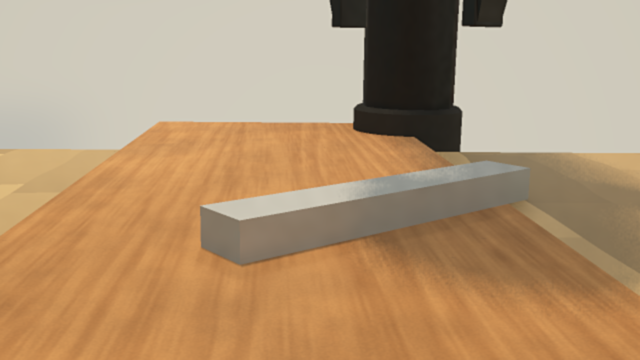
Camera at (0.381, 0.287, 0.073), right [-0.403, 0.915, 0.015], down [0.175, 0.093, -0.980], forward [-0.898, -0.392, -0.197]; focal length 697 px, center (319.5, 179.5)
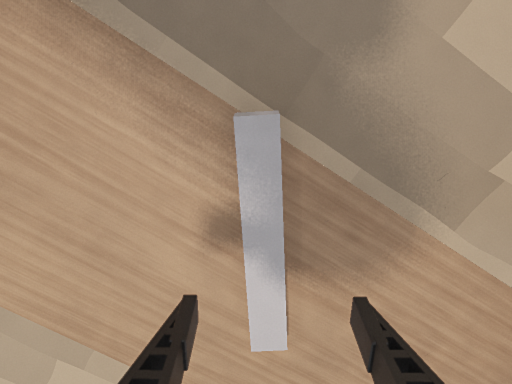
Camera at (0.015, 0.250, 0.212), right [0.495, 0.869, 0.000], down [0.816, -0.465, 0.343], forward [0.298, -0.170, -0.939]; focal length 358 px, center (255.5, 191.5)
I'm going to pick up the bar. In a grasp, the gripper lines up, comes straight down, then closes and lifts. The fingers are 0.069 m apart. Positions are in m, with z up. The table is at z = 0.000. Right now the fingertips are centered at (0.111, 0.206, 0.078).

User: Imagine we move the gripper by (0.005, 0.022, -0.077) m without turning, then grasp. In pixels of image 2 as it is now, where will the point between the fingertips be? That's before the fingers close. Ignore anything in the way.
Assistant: (302, 223)

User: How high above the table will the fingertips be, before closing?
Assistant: 0.001 m

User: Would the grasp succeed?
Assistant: No.
